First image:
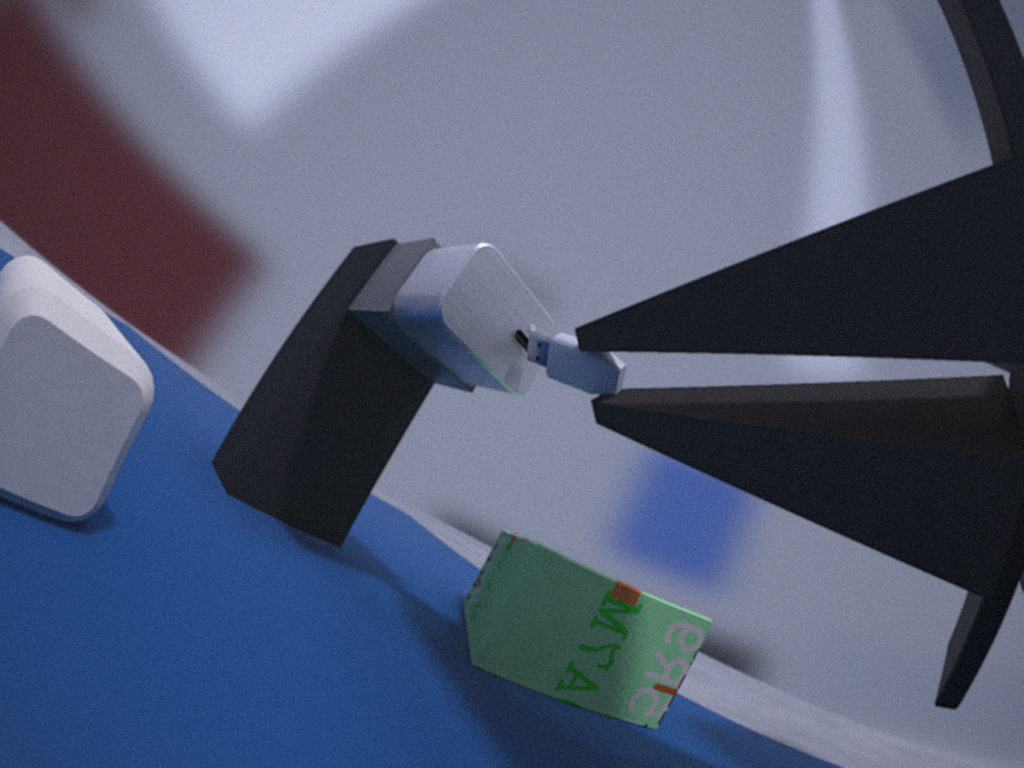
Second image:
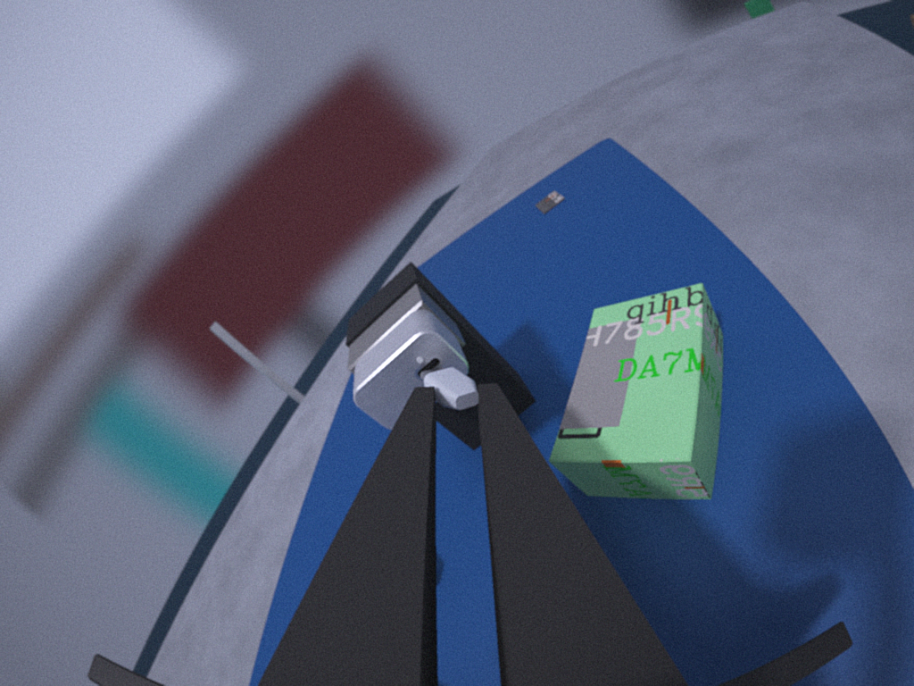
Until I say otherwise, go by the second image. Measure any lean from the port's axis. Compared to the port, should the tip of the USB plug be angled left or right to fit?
Right.
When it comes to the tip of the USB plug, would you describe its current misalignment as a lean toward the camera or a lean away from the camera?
Away
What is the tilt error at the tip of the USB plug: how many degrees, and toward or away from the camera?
7° away from the camera
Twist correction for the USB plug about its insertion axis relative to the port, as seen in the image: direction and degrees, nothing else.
counterclockwise 38°
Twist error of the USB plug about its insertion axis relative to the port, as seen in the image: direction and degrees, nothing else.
clockwise 38°
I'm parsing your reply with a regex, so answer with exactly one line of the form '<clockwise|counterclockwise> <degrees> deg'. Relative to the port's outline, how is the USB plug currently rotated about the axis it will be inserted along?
clockwise 38 deg
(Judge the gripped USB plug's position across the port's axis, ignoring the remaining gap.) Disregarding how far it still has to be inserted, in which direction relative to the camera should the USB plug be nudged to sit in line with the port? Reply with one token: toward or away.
toward
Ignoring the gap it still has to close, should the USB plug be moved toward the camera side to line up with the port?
Yes
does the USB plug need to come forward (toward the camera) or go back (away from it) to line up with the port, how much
forward, 1 mm
